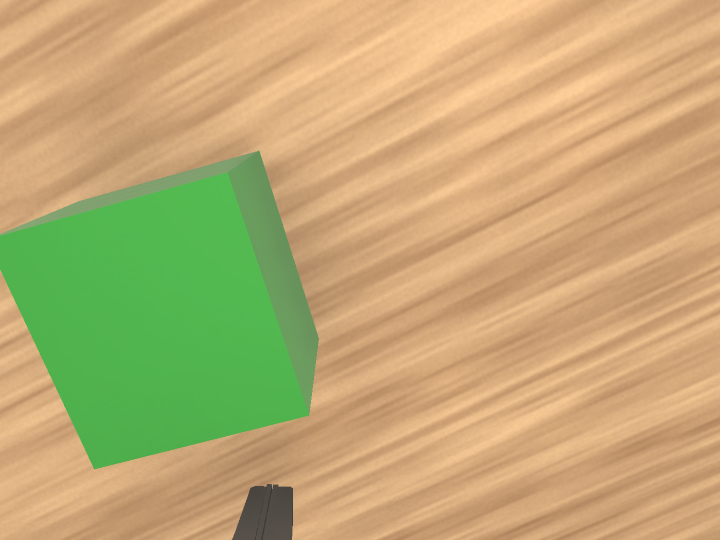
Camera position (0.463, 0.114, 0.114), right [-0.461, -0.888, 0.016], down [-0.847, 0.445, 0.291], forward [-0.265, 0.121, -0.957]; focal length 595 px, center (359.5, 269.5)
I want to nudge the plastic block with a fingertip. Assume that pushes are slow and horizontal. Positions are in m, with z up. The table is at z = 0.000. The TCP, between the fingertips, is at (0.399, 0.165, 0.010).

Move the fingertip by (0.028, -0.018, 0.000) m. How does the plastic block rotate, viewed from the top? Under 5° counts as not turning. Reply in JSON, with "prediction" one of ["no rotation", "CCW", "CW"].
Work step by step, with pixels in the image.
The push goes from (272, 497) to (278, 348).
In the image, it goes mostly up.
The center of mass is at (183, 298). Projected to the push's height, it's at (190, 289).
The push's line passes right of the center of mass.
Pushing up, right of the center of mass, turns it counterclockwise.
Answer: {"prediction": "CCW"}

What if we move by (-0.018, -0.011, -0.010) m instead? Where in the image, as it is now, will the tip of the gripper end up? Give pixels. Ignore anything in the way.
(361, 507)

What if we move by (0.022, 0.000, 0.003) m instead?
(214, 423)

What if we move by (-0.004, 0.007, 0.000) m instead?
(254, 524)
